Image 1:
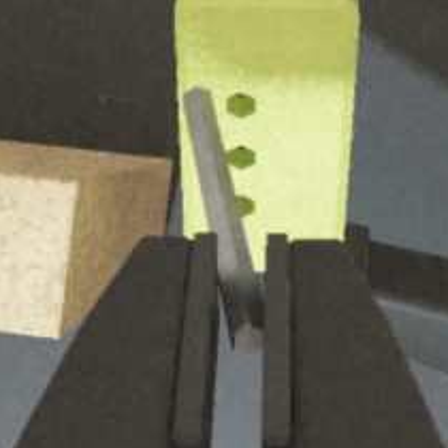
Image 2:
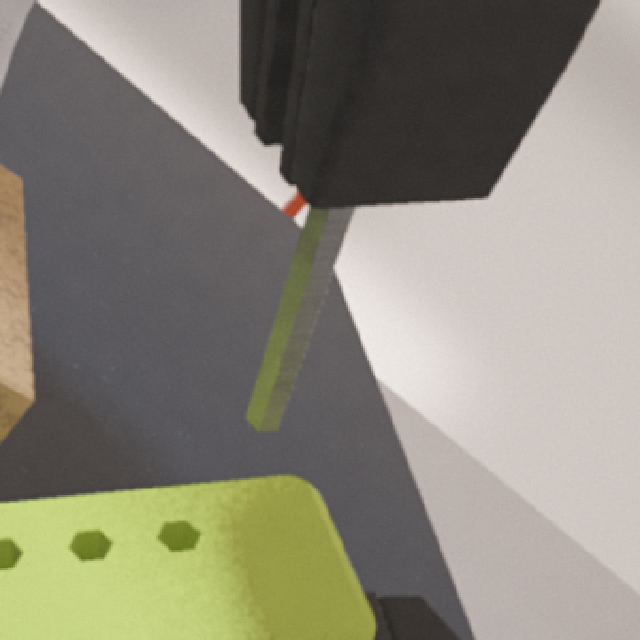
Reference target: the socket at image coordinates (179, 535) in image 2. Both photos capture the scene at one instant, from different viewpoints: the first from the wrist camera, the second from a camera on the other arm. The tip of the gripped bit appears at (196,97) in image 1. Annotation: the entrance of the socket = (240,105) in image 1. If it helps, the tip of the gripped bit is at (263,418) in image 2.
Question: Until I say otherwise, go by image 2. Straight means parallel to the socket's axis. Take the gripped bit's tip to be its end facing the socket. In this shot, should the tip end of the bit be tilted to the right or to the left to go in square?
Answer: It should be tilted to the right.
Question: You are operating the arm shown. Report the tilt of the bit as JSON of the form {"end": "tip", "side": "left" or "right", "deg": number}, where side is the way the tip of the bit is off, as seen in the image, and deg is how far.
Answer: {"end": "tip", "side": "left", "deg": 5}
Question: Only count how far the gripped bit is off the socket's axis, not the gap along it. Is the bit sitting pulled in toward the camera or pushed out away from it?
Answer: Pushed out away from the camera, 8.2 mm.
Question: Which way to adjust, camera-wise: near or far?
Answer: Near.
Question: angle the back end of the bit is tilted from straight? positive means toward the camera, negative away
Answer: +10°
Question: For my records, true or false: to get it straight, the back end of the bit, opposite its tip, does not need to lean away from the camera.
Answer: False
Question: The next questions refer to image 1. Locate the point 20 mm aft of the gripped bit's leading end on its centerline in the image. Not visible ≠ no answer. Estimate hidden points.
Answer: (218,193)
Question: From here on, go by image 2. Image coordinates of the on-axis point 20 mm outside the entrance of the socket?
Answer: (189,397)
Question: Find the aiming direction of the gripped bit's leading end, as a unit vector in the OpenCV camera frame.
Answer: [-0.09, 0.60, 0.79]
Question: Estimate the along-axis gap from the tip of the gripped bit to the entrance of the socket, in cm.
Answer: 1.16
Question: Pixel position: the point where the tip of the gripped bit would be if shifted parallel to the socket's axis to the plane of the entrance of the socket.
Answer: (252,493)
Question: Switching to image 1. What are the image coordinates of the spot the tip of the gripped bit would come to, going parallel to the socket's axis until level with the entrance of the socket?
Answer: (202,49)
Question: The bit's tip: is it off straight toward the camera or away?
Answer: Away, by 3°.
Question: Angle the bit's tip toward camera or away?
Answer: toward
